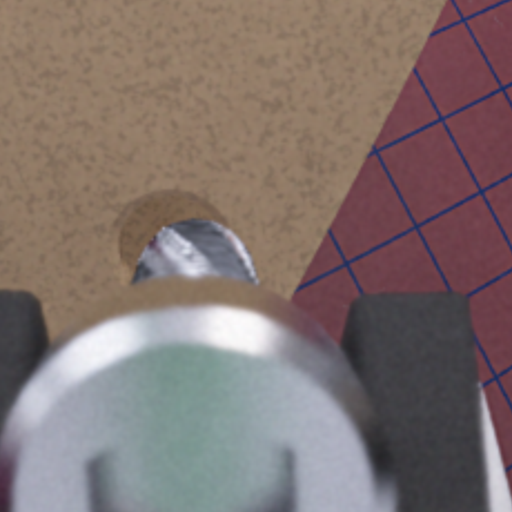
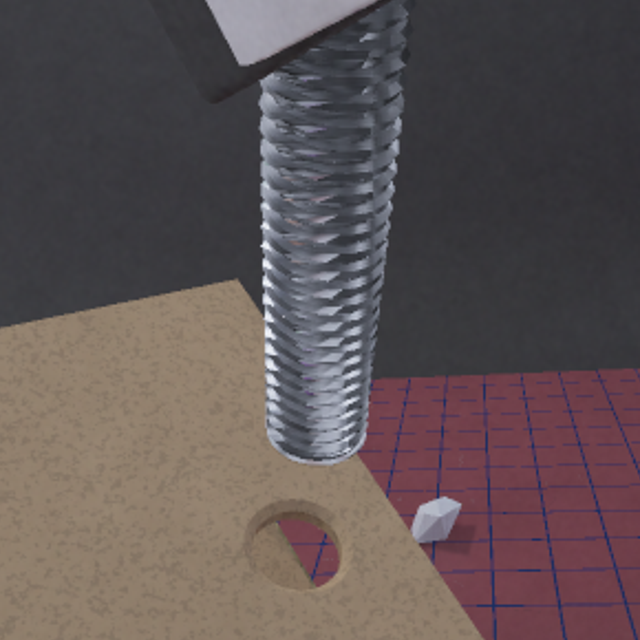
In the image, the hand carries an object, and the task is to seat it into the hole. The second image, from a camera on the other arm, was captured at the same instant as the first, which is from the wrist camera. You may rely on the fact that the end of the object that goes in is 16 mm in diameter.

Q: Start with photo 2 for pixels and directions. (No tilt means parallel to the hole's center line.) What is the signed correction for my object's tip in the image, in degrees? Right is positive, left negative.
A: -9.6°
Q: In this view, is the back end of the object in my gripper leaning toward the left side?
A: Yes
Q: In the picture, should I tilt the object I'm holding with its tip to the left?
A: Yes
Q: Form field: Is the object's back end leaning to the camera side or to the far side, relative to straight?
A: The back end leans 3.4° to the far side.
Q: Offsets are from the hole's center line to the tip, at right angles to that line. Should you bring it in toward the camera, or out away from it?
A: In toward the camera
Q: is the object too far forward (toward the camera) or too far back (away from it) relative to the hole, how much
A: too far back, 5 mm
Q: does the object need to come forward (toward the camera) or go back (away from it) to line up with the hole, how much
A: forward, 5 mm
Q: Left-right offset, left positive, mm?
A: 3 mm
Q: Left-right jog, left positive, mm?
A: -3 mm
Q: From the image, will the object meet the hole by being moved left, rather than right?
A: No
